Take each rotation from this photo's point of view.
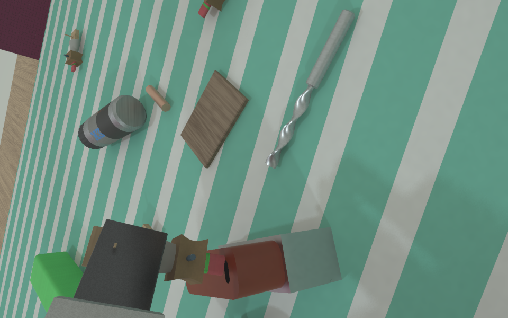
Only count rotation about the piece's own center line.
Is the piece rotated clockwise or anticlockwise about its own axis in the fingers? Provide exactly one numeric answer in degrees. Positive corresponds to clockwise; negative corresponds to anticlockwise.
22

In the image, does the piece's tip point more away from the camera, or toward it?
Away
